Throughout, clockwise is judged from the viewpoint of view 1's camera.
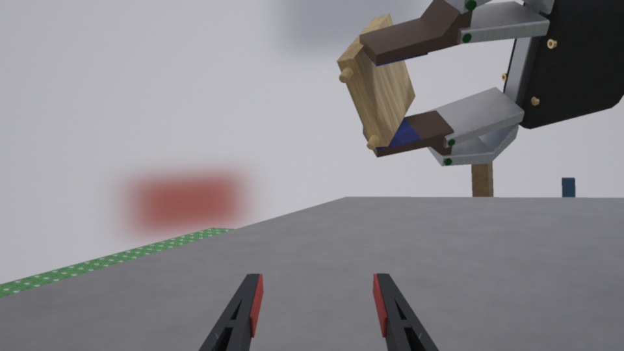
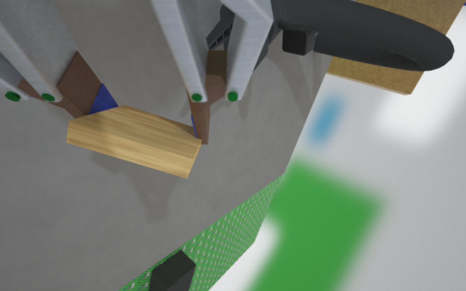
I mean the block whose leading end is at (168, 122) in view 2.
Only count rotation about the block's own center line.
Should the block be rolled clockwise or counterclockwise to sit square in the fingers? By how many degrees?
clockwise, 19 degrees
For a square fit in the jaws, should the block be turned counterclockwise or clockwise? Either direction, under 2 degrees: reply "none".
clockwise
